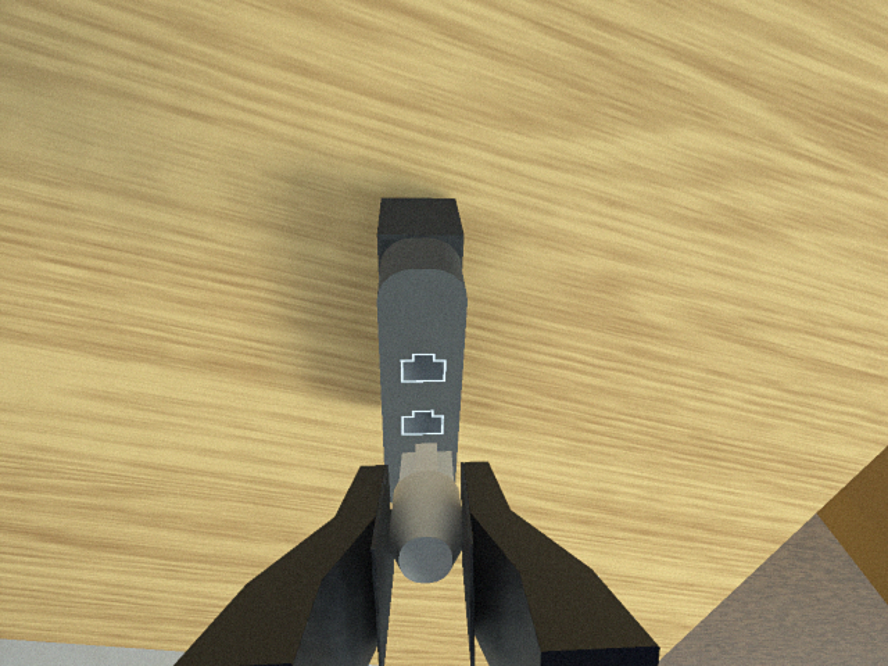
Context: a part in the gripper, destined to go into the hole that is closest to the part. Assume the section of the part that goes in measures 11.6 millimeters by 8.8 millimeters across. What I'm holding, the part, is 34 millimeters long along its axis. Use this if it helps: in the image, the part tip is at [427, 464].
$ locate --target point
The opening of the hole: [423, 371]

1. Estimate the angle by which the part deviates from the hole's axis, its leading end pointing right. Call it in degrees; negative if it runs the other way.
2

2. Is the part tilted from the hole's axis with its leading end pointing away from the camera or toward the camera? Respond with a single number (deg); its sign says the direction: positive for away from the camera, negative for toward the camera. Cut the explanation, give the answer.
19

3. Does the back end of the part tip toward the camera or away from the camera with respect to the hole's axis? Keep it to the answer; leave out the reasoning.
Toward
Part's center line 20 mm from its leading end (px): [426, 513]
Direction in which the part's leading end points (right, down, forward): [-0.03, -0.25, 0.97]
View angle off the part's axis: 29 degrees
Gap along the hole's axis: 35 mm
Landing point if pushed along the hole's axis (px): [423, 372]
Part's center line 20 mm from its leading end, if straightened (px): [430, 538]
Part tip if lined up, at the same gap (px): [427, 462]
